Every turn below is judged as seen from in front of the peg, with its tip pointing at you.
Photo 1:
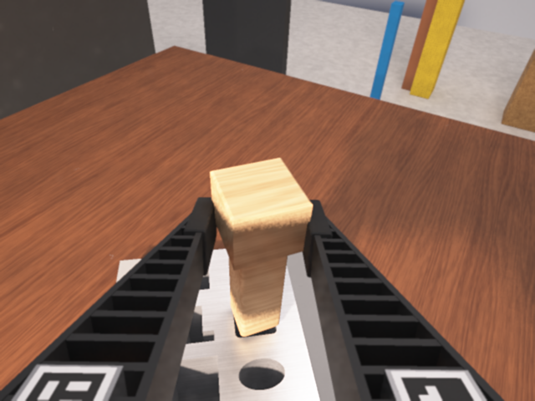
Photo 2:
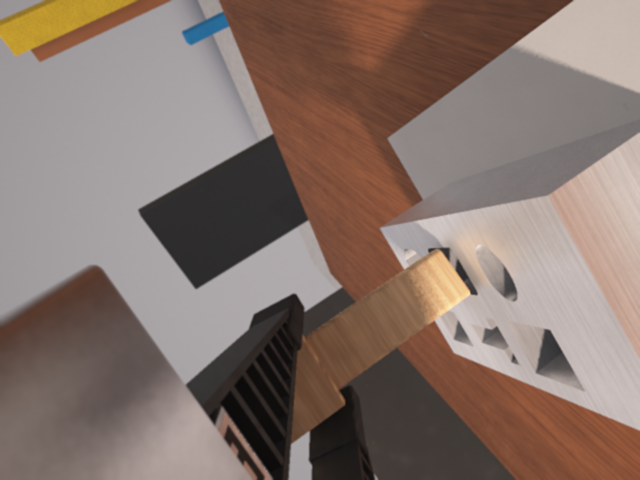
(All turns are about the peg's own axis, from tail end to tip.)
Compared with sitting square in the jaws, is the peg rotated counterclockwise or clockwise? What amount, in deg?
Clockwise, 21 degrees
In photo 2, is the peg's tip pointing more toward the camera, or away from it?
Away
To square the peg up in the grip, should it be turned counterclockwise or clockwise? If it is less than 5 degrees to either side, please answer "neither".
Counterclockwise
